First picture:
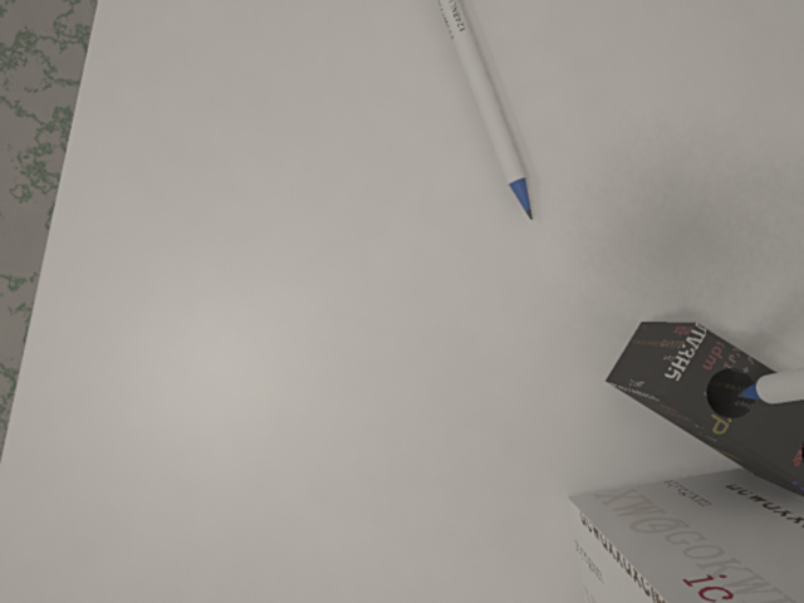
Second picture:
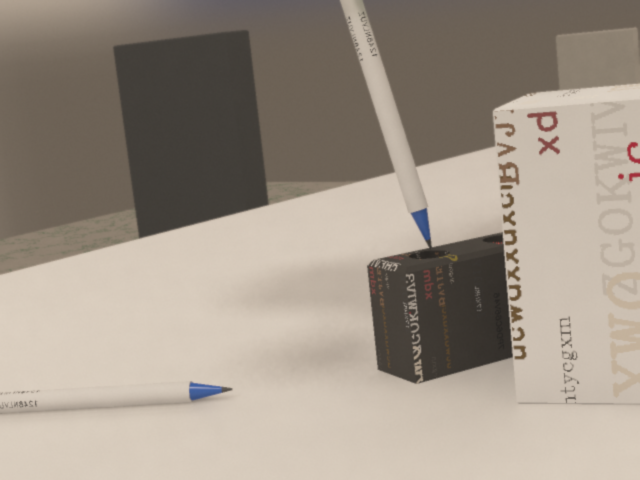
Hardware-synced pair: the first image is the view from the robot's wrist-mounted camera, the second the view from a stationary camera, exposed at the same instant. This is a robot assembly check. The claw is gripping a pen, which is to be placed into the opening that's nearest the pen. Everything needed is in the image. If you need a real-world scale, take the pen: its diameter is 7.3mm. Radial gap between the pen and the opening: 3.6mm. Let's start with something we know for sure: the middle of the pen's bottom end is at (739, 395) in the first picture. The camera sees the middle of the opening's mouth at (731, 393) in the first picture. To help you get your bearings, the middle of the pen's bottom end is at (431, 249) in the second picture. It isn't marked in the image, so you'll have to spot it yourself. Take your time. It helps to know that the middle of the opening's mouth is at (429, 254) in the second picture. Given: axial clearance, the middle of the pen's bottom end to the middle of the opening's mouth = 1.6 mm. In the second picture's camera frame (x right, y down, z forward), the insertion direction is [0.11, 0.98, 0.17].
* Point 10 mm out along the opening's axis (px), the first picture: (752, 398)
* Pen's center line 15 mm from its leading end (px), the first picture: (772, 389)
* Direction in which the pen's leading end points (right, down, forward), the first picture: [-0.01, 0.26, 0.97]
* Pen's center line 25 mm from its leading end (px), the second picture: (409, 180)
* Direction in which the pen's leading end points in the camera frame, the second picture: [0.31, 0.95, 0.05]
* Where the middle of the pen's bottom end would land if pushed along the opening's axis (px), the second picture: (431, 253)
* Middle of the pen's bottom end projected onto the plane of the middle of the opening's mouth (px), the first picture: (735, 394)
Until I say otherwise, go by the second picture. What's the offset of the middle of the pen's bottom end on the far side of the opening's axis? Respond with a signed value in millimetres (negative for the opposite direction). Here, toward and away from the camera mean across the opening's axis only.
1.0
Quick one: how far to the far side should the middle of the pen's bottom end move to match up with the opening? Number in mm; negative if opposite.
-1.0
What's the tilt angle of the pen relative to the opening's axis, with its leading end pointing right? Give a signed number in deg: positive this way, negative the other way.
12
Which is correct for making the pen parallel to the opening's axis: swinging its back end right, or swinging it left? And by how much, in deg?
12° right
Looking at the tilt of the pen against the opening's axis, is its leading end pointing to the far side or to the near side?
Near side
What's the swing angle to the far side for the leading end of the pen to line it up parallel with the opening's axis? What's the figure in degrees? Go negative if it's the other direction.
6
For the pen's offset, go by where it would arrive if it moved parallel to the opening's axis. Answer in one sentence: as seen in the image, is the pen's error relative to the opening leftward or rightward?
Its error is rightward.
